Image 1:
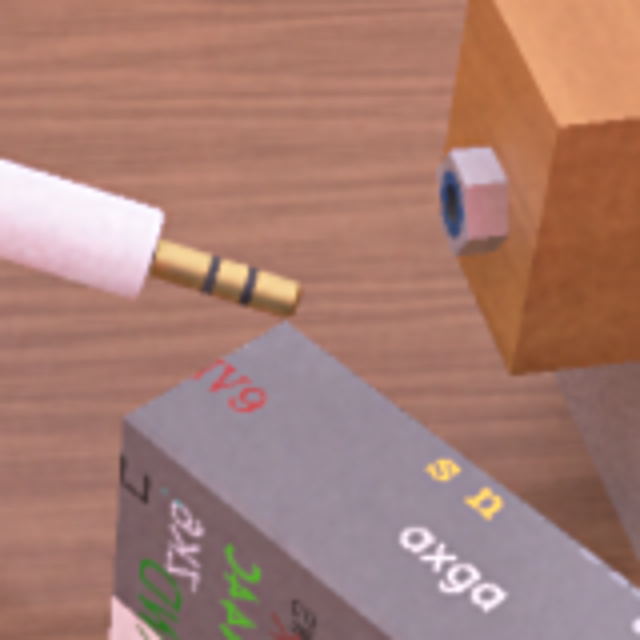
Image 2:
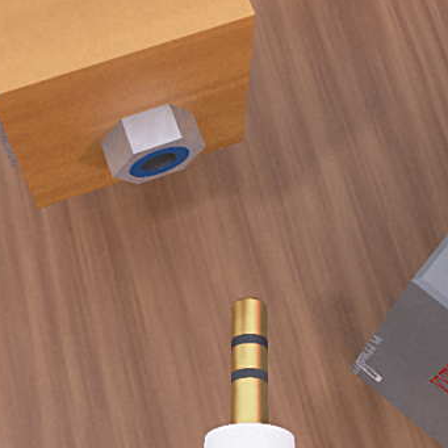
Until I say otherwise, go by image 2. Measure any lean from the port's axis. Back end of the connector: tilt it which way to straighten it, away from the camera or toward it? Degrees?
Away from the camera, 16°

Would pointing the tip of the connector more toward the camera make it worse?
No

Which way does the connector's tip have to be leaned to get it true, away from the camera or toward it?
Toward

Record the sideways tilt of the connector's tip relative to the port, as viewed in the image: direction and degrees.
Right, 19°

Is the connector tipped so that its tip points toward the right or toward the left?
Its tip points toward the right.

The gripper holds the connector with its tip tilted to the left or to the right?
The tip is tilted to the right.

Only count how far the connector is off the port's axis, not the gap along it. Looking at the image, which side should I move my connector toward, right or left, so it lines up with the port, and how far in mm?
Left, 3.4 mm

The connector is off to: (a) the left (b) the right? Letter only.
b

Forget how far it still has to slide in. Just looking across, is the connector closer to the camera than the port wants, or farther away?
farther away
